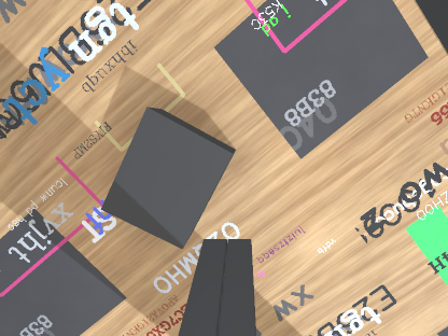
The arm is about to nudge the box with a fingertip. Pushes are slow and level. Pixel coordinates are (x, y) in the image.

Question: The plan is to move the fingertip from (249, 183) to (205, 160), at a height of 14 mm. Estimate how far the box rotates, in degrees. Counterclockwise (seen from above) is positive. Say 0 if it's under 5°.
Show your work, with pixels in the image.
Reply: In the image, it goes mostly left.
The center of mass is at (172, 177).
The push's line passes above the center of mass.
Pushing left, above the center of mass, turns it counterclockwise.
Answer: 21
